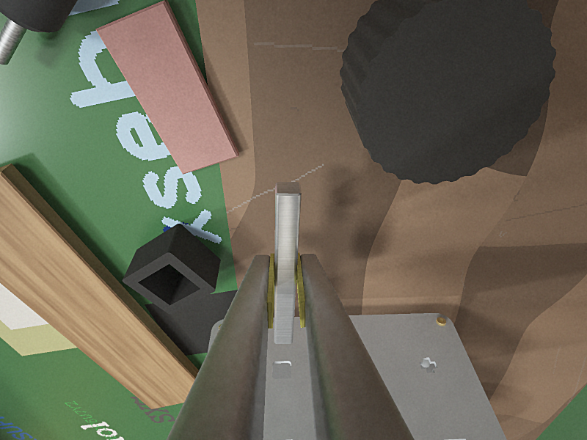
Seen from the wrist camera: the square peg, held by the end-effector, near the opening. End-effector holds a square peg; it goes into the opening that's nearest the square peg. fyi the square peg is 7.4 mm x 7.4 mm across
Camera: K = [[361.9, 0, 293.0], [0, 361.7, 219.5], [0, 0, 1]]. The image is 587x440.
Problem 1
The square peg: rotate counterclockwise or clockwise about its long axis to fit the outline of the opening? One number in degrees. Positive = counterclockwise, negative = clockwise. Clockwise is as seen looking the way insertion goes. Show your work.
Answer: Across its tip, its midline runs from (275, 336) to (291, 336)
Matched to the opening, that would run from (275, 336) to (291, 336)
So it's rolled about 0°
Final answer: 0

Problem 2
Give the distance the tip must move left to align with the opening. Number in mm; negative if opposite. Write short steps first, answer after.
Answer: Tip at (283, 336), opening at (281, 369)
Gap along the axis ≈ 17.5 mm
Pushed straight in, it lands at (284, 361)
Its miss has a component of 2.8 px right
Scale that way ≈ 2.36 px/mm
Offset = 2.8 / 2.36 = 1.2 mm
Final answer: 1.2

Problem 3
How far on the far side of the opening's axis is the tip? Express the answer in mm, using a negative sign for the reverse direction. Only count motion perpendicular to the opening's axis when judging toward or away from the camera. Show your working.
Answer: Tip at (283, 336), opening at (281, 369)
Gap along the axis ≈ 17.5 mm
Pushed straight in, it lands at (284, 361)
Its miss has a component of 8.3 px away from the camera
Scale that way ≈ 2.18 px/mm
Offset = 8.3 / 2.18 = 3.8 mm
Final answer: 3.8

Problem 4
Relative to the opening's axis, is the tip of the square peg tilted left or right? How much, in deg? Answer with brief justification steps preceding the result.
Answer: Tip at (283, 336)
50 mm back along its center line: (286, 239)
If it were straight, that would be at (280, 241)
The difference has a component of 6.2 px right
At about 3.16 px/mm, that's 6.2 / 3.16 = 2.0 mm
Its rear end leans asin(2.0 / 50) = 2° that way, so its tip points left
Final answer: 2° left
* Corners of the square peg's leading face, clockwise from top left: (275, 330), (291, 329), (291, 343), (275, 343)
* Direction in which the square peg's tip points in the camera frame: [-0.04, 0.81, 0.59]
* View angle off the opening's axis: 30°
